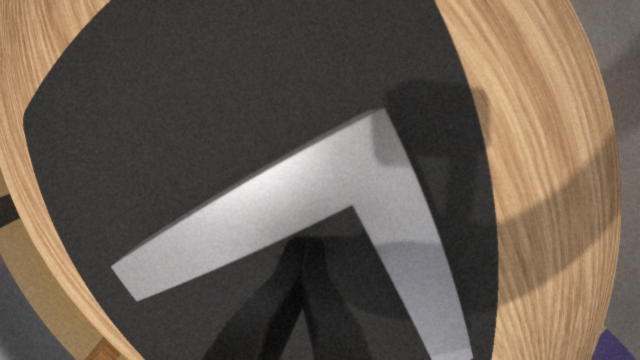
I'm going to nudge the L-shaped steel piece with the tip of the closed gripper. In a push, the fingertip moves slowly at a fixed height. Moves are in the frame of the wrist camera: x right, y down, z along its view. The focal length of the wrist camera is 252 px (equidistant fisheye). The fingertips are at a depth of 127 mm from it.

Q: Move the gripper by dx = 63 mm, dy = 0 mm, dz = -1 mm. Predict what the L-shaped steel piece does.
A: It slides along with almost no turn.

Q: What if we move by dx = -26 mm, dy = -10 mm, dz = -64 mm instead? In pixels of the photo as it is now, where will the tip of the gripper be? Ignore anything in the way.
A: [205, 287]
